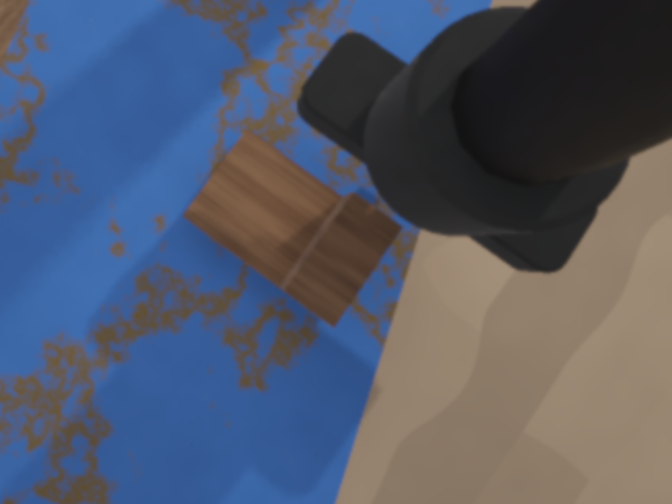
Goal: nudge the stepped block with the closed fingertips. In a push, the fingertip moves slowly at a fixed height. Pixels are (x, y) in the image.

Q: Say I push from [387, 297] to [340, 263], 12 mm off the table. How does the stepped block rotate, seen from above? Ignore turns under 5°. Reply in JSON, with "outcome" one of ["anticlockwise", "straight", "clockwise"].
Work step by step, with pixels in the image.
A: In the image, it goes mostly left.
The center of mass is at [309, 239].
The push's line passes through the center of mass.
Pushing left, through the center of mass, slides it with almost no turn.
Answer: {"outcome": "straight"}
